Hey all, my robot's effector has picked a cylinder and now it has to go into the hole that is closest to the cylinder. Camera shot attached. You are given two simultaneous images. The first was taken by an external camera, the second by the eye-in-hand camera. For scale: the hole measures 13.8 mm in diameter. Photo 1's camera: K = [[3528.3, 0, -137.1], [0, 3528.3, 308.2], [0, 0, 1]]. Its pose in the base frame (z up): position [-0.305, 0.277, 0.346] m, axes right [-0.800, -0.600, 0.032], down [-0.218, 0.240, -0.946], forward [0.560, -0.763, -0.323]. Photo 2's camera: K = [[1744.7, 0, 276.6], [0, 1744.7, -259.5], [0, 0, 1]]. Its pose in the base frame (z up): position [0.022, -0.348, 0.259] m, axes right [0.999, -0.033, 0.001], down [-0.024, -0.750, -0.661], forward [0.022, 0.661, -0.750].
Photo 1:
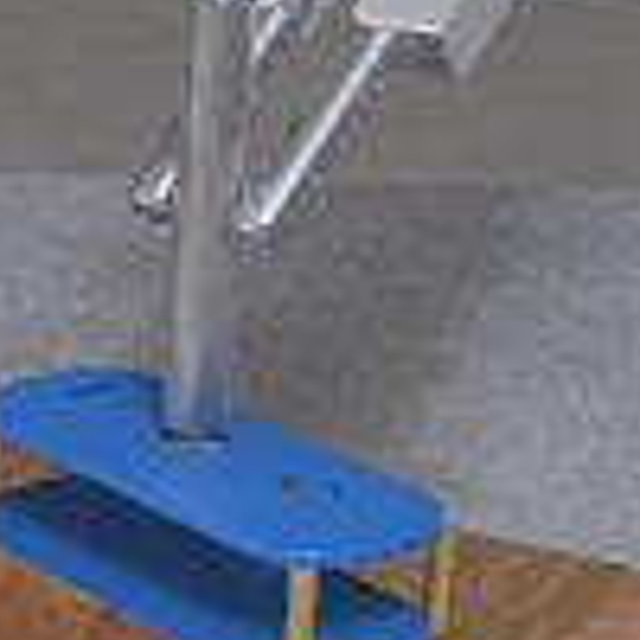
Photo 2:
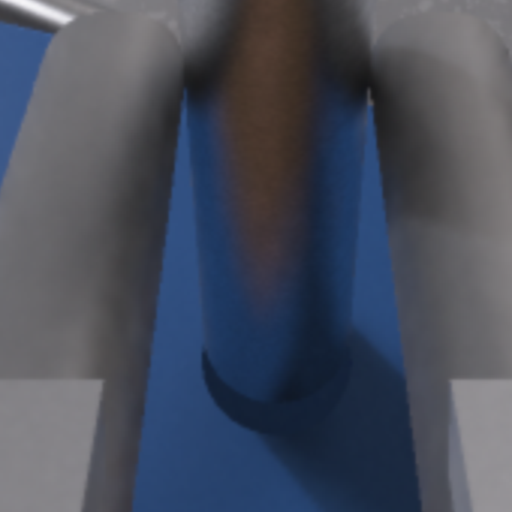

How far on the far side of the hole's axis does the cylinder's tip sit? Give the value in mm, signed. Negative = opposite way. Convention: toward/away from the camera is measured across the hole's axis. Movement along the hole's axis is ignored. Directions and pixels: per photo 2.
+1
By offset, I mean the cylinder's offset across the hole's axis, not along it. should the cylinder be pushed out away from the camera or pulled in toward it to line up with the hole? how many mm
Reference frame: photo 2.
pulled in toward the camera, 1 mm
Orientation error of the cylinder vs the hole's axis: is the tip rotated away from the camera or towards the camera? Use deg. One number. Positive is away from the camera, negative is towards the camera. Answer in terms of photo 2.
0
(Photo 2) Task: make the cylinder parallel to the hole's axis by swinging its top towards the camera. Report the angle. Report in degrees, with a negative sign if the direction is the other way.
0
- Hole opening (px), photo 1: (195, 438)
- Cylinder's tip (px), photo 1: (193, 429)
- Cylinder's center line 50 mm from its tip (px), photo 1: (209, 185)
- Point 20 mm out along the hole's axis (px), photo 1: (202, 342)
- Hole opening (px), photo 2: (276, 359)
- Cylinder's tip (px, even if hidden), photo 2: (276, 337)
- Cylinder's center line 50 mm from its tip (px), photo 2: (277, 48)
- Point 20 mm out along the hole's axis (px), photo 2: (277, 264)
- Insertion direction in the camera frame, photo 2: [0.00, 0.66, 0.75]
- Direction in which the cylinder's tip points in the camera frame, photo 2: [0.00, 0.66, 0.75]
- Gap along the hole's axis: 2 mm
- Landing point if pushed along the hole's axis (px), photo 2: (276, 346)
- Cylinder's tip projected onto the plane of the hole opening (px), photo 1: (192, 439)
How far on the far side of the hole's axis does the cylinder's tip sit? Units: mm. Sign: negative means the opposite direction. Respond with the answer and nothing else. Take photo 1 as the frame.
-1
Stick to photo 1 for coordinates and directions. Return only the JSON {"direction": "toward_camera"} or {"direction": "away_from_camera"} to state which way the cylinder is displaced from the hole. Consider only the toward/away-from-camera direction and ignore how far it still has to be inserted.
{"direction": "toward_camera"}
